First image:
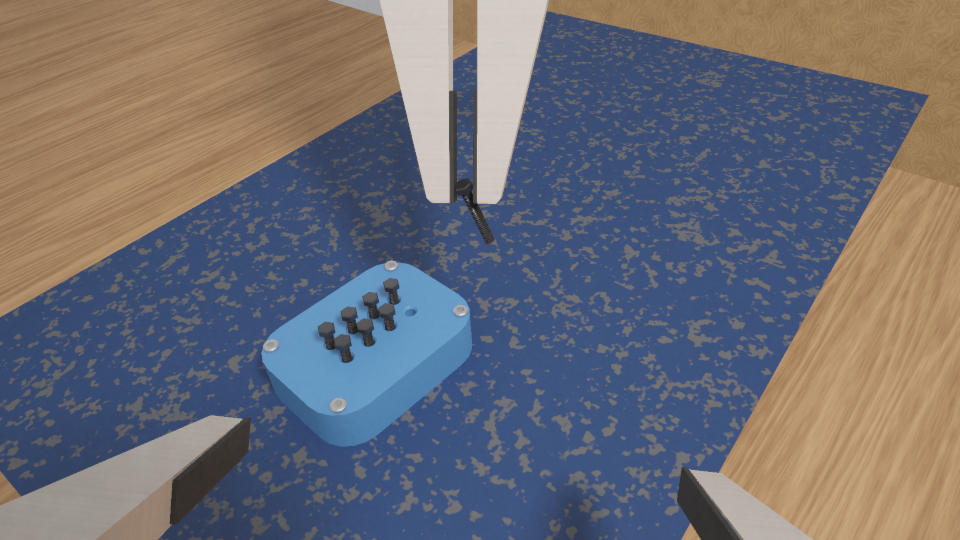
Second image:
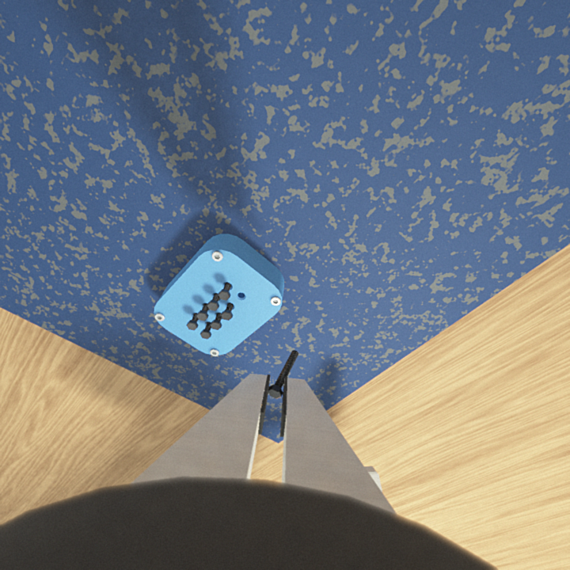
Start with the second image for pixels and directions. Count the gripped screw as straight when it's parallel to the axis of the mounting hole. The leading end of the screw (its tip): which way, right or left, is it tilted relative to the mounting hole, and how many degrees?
Right, 18°

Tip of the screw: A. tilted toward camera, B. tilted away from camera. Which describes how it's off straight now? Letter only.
A

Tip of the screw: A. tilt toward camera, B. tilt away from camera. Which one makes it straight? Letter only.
B

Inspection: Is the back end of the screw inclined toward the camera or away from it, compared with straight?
The back end is inclined 4° away from the camera.

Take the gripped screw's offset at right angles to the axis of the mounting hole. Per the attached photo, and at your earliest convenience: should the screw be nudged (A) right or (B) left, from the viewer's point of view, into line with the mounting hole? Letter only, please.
B

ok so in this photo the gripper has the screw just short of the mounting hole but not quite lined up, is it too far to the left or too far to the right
too far to the right

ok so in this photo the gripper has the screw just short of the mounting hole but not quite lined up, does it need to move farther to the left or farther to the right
farther to the left
